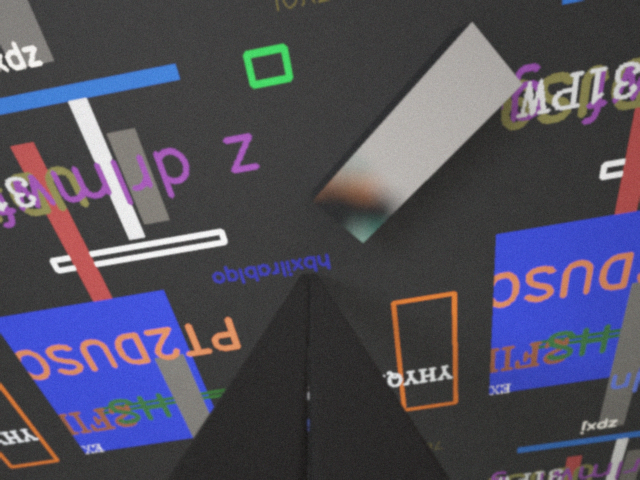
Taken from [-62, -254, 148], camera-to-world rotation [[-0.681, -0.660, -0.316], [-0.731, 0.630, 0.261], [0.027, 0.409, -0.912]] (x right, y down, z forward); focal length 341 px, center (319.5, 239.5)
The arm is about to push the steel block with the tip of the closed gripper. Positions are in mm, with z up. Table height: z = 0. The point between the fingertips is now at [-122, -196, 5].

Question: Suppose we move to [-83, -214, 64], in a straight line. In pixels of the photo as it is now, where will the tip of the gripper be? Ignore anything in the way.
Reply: [257, 257]

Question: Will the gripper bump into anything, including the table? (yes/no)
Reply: no
